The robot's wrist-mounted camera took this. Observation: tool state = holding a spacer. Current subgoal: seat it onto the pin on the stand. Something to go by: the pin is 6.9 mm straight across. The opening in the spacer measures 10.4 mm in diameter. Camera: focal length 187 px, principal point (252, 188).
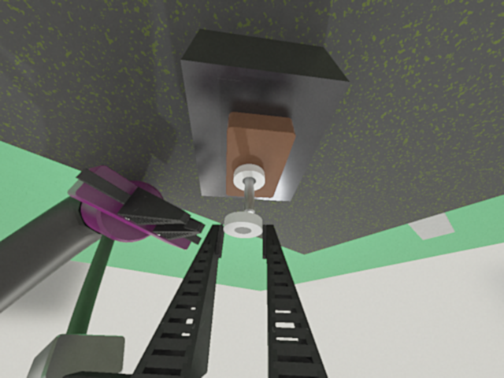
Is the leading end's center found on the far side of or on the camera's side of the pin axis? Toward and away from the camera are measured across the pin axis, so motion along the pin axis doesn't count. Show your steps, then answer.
Leading end at (243, 220), pin at (249, 213)
Gap along the axis ≈ 6.7 mm
Pushed straight on, it lands at (243, 210)
Its miss has a component of 2.4 px towards the camera
Scale that way ≈ 0.82 px/mm
Offset = 2.4 / 0.82 = 2.9 mm
So: camera's side
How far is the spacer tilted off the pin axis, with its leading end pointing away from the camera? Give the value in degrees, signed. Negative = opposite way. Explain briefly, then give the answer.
If it were straight, the spacer would be seen about 62° from end-on
It's seen about 64° from end-on
Its rear end leans 64 - 62 = 2° away from the camera, so its leading end points towards the camera
So: -2
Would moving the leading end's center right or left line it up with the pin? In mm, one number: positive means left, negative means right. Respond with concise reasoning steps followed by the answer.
Leading end at (243, 220), pin at (249, 213)
Gap along the axis ≈ 6.7 mm
Pushed straight on, it lands at (243, 210)
Its miss has a component of 5.4 px left
Scale that way ≈ 1.59 px/mm
Offset = 5.4 / 1.59 = 3.4 mm
So: -3.4
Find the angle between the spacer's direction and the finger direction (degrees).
0 degrees
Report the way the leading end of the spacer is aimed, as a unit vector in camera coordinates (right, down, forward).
[0.03, -0.81, 0.59]
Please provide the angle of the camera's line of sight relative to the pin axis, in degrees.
60 degrees
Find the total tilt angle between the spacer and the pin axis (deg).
3 degrees
